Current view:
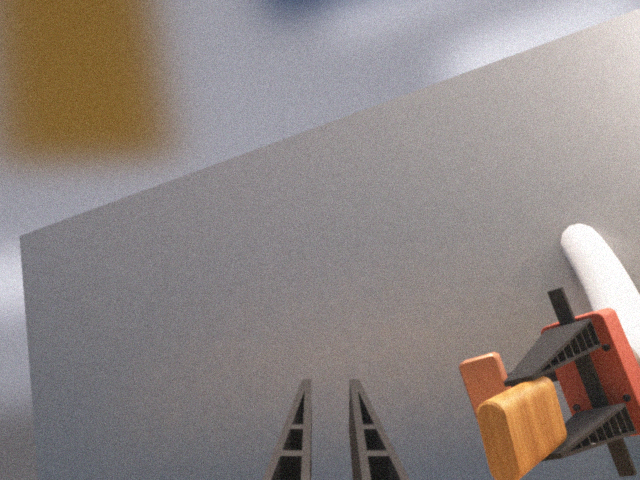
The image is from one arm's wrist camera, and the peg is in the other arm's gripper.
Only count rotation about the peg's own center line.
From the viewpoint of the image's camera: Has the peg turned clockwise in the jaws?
Yes

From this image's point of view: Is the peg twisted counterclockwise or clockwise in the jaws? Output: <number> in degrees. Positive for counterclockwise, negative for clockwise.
-6
